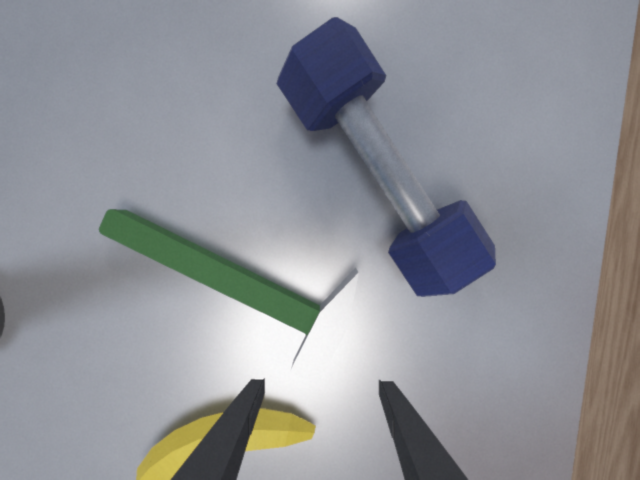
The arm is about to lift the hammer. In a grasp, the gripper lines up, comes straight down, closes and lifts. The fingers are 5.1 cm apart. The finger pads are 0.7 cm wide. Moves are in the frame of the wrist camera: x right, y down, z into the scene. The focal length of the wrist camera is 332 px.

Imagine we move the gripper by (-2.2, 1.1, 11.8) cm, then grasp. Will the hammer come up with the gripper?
No

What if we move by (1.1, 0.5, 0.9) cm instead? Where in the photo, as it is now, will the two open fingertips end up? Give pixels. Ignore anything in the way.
(291, 386) and (398, 388)

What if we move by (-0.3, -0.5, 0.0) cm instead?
(258, 372) and (371, 374)

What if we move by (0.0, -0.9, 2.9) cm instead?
(274, 343) and (368, 345)

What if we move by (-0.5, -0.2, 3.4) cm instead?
(266, 354) and (358, 356)

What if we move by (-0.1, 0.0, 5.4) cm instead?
(278, 346) and (361, 347)

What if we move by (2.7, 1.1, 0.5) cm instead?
(325, 404) and (434, 406)

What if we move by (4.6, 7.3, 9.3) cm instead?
(348, 428) and (418, 429)
